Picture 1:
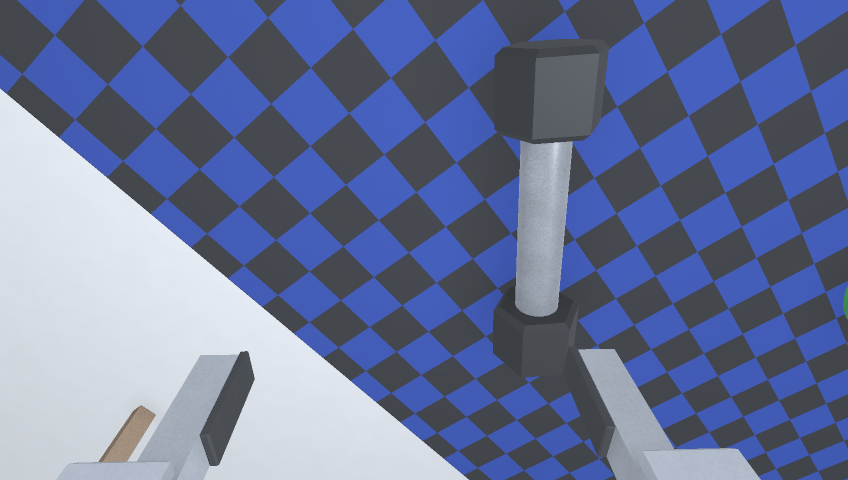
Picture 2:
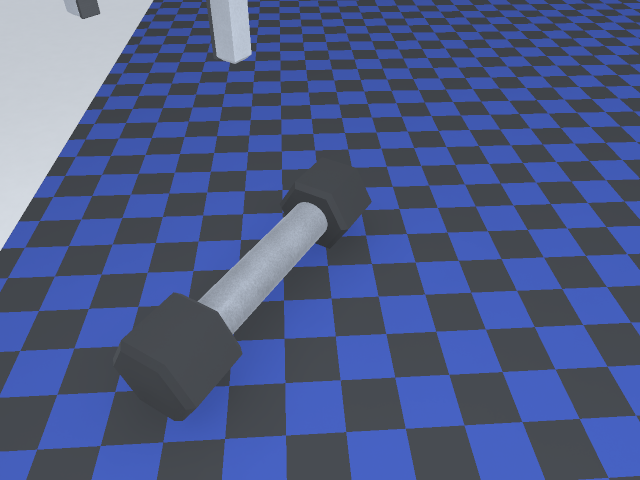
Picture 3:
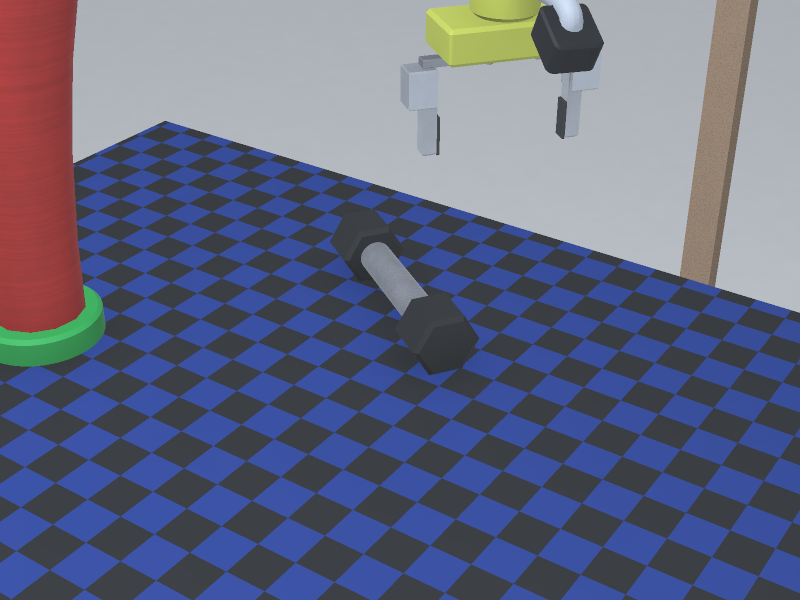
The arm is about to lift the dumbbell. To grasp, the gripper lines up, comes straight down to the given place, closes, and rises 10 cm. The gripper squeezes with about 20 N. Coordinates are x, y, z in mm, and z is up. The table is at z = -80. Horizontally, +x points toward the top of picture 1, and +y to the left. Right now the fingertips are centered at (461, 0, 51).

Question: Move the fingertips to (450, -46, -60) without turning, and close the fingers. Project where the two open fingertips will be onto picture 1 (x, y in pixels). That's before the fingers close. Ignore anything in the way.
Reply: (410, 226) and (582, 224)

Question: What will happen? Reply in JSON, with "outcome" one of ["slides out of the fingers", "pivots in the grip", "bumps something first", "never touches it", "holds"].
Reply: {"outcome": "holds"}
